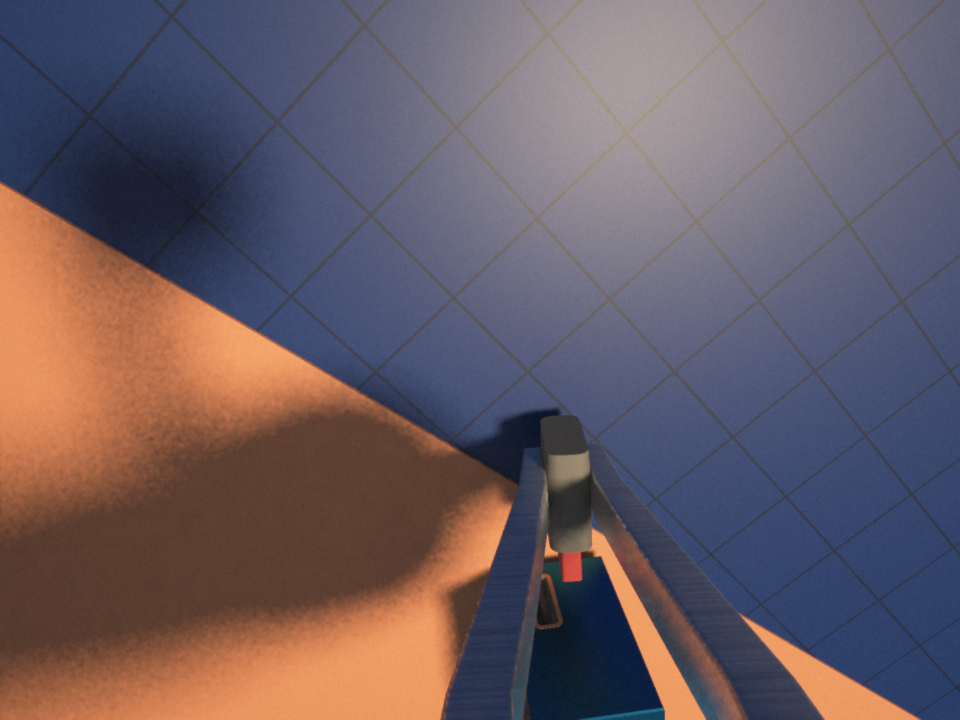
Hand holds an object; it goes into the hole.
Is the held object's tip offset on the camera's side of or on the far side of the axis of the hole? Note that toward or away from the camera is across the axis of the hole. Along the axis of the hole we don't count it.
far side
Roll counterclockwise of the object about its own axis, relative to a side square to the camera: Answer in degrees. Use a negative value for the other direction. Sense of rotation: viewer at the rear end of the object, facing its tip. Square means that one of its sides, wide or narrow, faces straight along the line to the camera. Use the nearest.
5
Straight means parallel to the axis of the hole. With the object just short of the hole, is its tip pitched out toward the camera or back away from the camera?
Out toward the camera
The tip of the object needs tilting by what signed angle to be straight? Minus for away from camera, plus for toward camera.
-2°
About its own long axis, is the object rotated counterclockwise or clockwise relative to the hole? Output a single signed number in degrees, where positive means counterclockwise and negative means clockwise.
-6
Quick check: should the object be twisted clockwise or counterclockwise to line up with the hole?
counterclockwise
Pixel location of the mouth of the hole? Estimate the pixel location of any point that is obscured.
(542,599)
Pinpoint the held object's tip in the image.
(568,560)
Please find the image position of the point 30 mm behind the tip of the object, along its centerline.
(564,462)
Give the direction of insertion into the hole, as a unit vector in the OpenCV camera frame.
[0.09, 0.93, 0.35]
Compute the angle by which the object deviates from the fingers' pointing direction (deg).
90°
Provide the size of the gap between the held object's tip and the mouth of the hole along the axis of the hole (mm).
11.8 mm
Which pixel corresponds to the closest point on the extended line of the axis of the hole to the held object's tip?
(540,565)
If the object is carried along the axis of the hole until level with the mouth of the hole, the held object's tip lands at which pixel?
(570,594)
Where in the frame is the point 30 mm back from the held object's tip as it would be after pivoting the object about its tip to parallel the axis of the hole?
(563,464)
